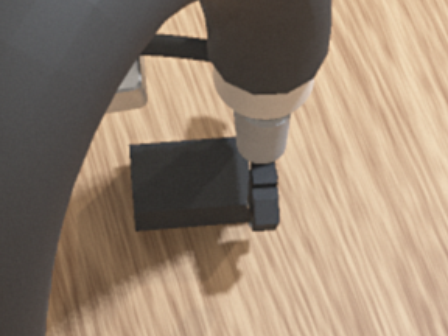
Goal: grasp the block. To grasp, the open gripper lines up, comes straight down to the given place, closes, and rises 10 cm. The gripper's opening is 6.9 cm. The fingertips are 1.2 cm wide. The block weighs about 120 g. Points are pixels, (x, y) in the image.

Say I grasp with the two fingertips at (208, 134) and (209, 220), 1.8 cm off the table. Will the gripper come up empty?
No.
